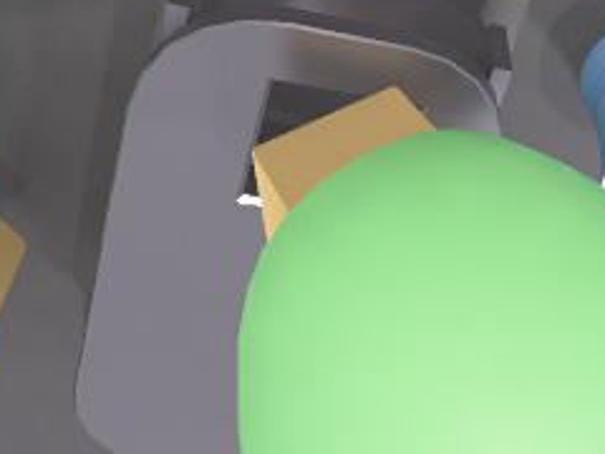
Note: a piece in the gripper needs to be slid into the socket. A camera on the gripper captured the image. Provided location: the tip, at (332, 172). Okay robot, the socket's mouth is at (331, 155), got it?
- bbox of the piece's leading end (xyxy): [253, 87, 399, 259]
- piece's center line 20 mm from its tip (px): (399, 266)
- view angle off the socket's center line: 43°
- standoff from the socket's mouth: 7 mm
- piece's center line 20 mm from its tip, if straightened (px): (314, 295)
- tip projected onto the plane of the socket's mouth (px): (337, 138)
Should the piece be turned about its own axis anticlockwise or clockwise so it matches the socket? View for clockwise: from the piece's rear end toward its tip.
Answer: clockwise
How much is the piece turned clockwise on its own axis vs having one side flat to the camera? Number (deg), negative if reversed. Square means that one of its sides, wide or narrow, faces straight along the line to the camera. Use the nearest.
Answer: 20
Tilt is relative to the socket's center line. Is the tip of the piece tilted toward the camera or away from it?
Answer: away
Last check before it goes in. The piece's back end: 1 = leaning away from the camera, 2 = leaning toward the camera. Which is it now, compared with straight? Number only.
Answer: 2
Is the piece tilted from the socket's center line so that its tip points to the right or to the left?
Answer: left
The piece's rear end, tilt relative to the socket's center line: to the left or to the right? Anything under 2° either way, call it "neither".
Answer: right
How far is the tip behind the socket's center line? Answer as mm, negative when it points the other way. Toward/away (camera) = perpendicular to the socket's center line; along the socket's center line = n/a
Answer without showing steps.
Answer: -3
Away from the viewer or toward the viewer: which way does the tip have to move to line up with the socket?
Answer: away
